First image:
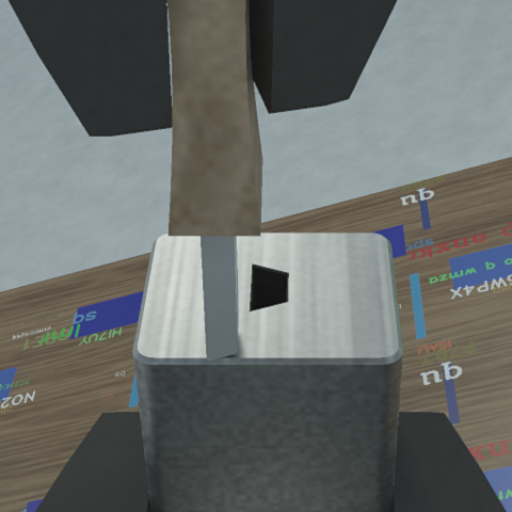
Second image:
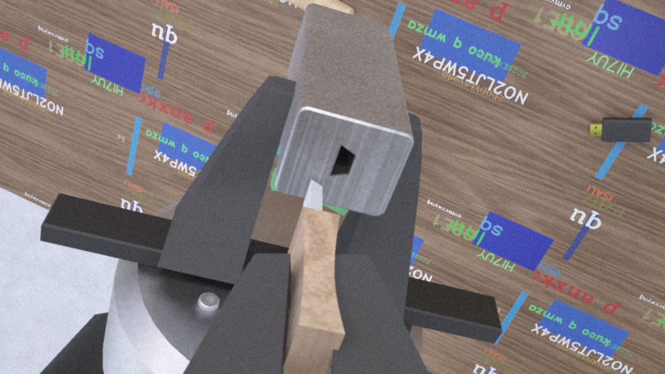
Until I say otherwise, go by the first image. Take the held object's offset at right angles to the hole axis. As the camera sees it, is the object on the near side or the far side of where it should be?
the near side

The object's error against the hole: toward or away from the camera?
Toward

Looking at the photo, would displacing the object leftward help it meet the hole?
No

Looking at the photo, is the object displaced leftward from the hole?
Yes

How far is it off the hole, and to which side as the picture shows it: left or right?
4 mm to the left
